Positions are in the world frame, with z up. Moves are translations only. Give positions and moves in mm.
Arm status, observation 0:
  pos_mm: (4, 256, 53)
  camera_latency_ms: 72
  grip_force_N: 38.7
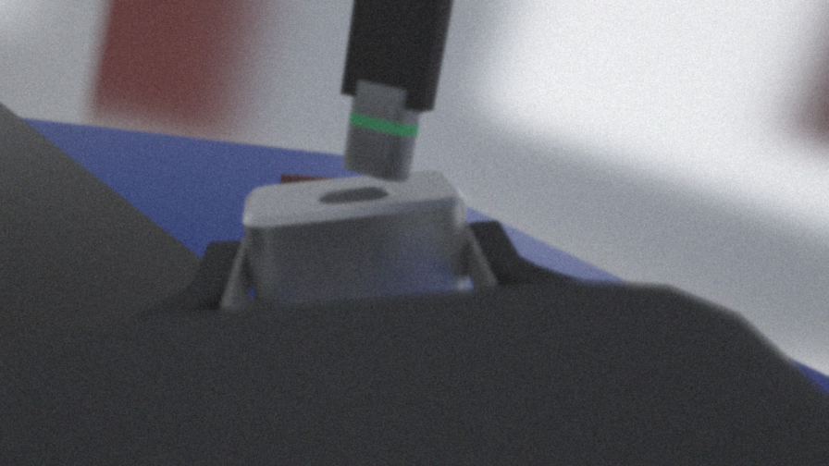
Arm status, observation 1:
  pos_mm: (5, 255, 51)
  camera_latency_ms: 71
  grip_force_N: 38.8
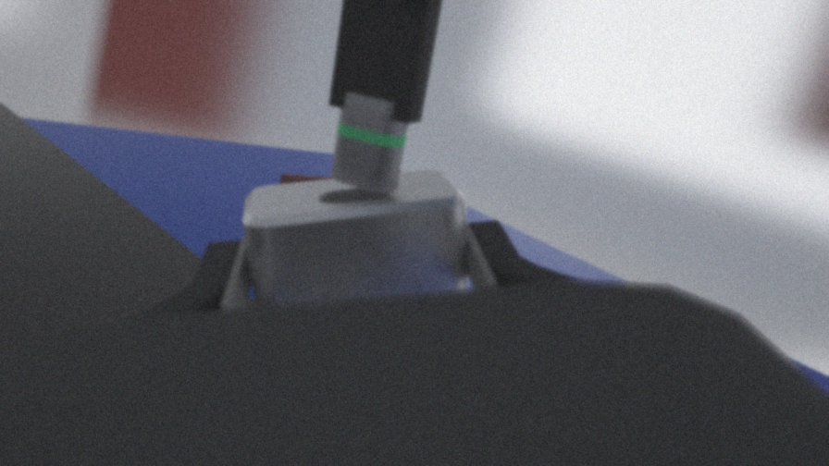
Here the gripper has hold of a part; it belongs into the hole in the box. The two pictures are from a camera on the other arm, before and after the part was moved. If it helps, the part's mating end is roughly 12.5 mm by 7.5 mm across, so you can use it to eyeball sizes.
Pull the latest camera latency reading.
71 ms
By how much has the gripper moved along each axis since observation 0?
(1, -1, -2)
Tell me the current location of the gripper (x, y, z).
(5, 255, 51)
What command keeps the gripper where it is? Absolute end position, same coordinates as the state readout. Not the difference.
(5, 255, 51)
